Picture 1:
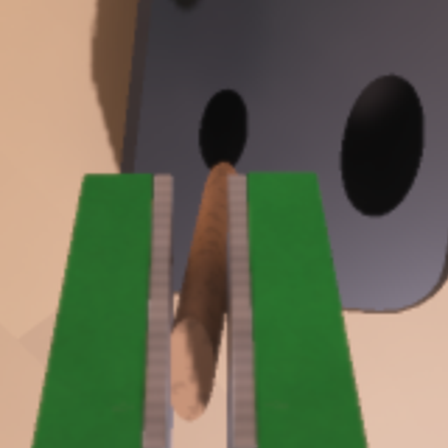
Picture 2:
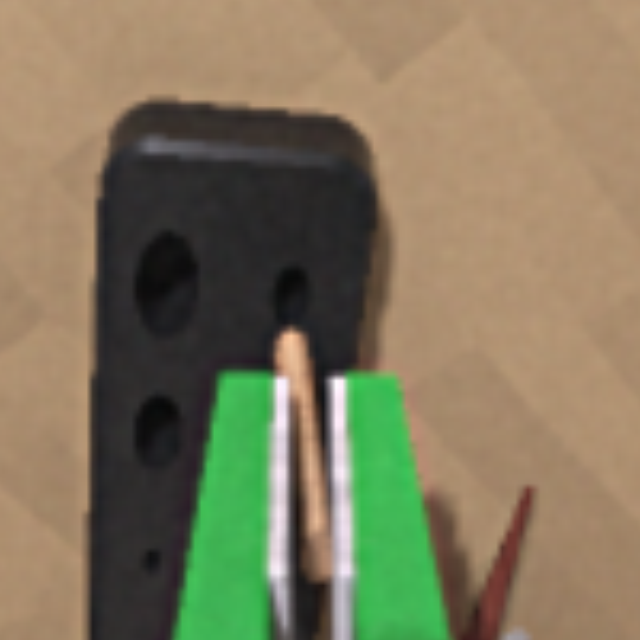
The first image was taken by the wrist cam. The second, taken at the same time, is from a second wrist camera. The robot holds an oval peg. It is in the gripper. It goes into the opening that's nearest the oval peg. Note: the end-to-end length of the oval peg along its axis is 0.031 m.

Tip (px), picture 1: (223, 205)
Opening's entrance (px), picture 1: (223, 131)
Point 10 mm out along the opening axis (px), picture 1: (222, 183)
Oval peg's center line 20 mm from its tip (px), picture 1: (203, 303)
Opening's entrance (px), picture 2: (291, 295)
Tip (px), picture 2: (292, 357)
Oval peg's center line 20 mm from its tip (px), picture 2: (308, 479)
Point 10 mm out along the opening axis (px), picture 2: (292, 339)
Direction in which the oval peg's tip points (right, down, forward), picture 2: [-0.14, -0.51, 0.85]
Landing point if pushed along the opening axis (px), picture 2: (290, 295)
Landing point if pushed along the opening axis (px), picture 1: (224, 132)
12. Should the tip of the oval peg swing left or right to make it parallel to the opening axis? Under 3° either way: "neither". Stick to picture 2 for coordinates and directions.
Right
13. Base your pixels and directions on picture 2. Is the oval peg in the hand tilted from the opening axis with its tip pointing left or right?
Left
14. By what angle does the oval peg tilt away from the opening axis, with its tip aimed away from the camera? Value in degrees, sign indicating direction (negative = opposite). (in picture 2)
-8.0
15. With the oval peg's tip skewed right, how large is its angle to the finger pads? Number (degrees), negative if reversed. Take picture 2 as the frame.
-5.3
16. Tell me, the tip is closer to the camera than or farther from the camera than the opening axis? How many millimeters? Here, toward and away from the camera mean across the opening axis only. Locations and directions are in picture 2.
0 mm
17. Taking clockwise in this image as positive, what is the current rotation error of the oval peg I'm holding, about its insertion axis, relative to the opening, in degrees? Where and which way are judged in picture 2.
-6.0°
